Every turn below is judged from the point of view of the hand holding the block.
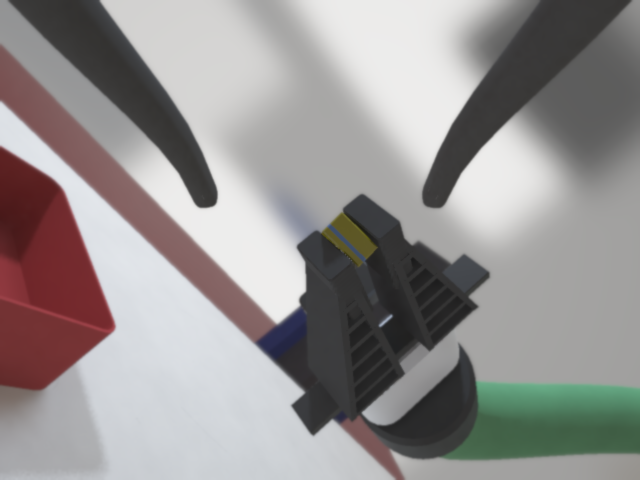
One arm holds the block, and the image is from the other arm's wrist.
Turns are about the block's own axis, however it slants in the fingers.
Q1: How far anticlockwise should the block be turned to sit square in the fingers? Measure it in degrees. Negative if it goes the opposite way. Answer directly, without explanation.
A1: 6
